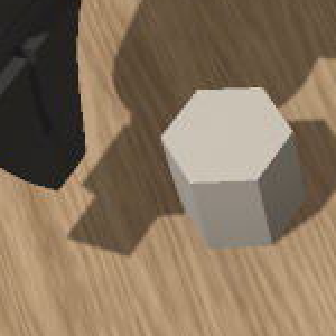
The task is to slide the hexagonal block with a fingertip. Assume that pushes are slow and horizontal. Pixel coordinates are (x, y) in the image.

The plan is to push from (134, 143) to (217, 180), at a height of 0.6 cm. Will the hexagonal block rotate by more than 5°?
No.
